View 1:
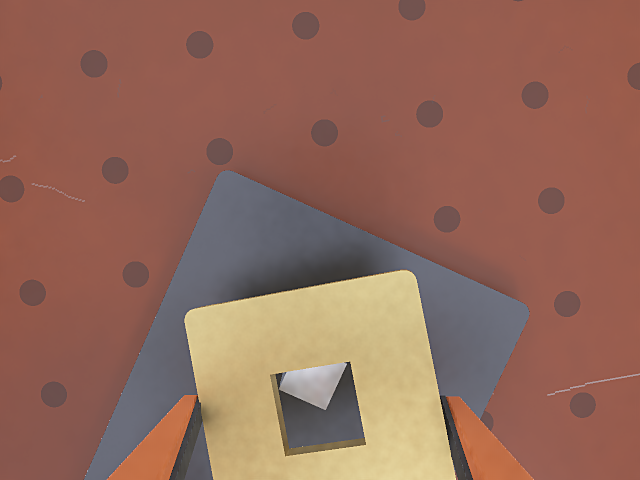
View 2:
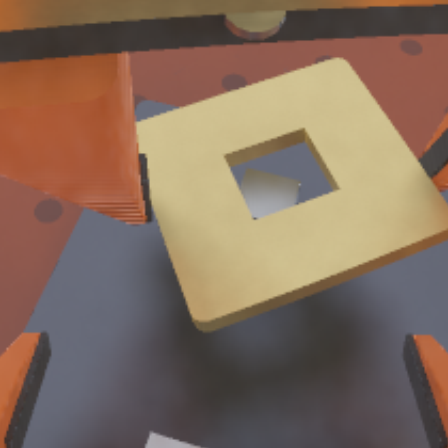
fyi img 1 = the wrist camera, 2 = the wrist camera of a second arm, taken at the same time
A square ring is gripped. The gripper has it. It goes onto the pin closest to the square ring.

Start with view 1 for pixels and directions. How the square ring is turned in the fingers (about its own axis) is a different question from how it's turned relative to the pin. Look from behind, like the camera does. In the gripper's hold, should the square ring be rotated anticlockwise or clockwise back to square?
It should be rotated clockwise by 11 degrees.
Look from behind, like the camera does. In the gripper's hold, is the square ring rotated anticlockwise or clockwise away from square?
It's rotated anticlockwise by 11 degrees.
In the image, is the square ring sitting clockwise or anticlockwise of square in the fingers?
anticlockwise
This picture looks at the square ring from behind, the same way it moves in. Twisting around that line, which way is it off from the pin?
Counterclockwise.
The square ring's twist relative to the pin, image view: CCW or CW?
CCW
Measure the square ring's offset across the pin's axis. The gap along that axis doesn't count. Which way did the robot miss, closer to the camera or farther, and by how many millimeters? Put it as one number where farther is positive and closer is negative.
+3.3 mm
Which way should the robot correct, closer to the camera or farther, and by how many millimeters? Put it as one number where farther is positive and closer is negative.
-3.3 mm
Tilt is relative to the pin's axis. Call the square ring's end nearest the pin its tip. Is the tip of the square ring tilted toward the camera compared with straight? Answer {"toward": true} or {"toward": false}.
{"toward": false}
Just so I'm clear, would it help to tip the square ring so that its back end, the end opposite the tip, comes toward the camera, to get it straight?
No
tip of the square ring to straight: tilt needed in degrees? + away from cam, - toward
-3°
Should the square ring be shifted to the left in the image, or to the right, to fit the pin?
It should be shifted to the left.
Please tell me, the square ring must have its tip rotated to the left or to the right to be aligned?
To the left.
